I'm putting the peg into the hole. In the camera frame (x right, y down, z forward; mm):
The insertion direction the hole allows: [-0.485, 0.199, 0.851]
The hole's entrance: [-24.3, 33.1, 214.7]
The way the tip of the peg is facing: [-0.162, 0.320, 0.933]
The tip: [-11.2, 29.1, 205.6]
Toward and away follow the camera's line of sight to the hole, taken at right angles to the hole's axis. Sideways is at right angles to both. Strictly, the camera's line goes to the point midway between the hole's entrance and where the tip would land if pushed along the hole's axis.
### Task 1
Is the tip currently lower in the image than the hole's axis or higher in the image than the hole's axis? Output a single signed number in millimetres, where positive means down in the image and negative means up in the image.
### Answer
-0.5
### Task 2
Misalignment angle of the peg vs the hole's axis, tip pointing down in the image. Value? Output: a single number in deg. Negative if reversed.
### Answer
9
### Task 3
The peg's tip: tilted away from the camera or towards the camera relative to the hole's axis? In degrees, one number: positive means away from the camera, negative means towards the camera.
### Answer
18
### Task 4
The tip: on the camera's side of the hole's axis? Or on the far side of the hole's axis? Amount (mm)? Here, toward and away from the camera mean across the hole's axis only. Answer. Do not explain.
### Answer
far side, 7.0 mm
